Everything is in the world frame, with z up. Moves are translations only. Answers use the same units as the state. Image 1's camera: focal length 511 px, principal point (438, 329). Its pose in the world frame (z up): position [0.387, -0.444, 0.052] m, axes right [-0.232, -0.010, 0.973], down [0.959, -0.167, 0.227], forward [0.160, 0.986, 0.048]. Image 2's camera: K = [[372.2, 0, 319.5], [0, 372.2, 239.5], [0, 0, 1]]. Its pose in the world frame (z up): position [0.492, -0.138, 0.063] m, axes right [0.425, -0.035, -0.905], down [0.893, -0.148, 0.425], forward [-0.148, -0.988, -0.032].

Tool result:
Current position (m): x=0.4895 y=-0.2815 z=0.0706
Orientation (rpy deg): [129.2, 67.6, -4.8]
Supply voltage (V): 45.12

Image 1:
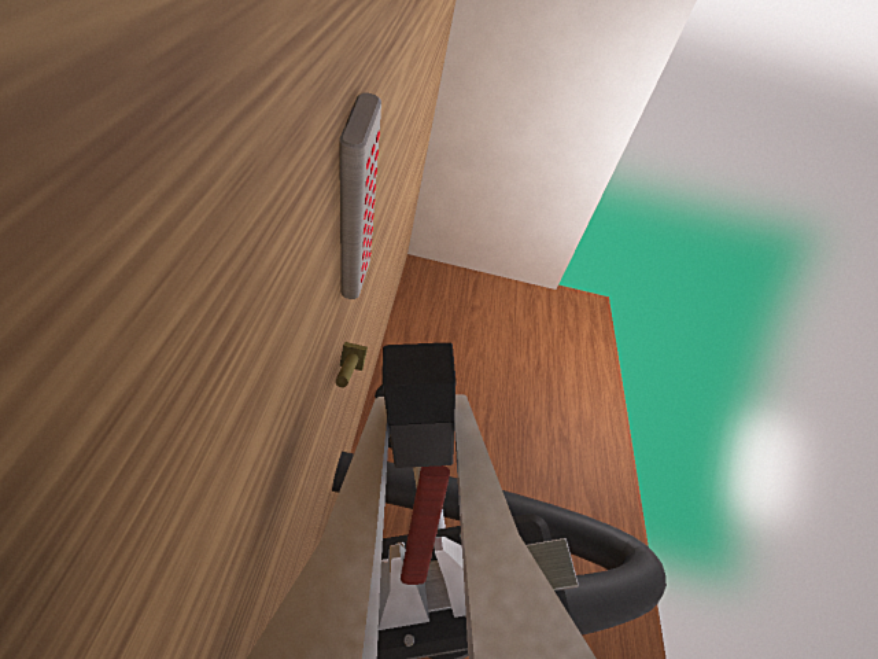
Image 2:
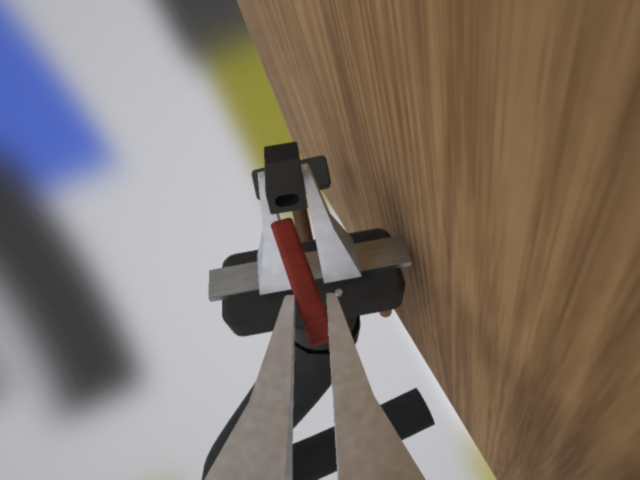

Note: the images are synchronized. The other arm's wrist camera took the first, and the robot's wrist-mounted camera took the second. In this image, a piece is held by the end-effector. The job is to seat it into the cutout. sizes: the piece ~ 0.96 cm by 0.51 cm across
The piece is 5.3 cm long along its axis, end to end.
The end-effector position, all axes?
x=0.4895 y=-0.2815 z=0.0706
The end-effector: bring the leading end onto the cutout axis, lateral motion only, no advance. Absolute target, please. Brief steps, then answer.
Now at x=0.4895 y=-0.2815 z=0.0706
Move by x=0.0000 y=0.0011 z=-0.0035
x: 0.4895 + 0.0000 = 0.4895
y: -0.2815 + 0.0011 = -0.2804
z: 0.0706 - 0.0035 = 0.0671
Final answer: x=0.4895 y=-0.2804 z=0.0671
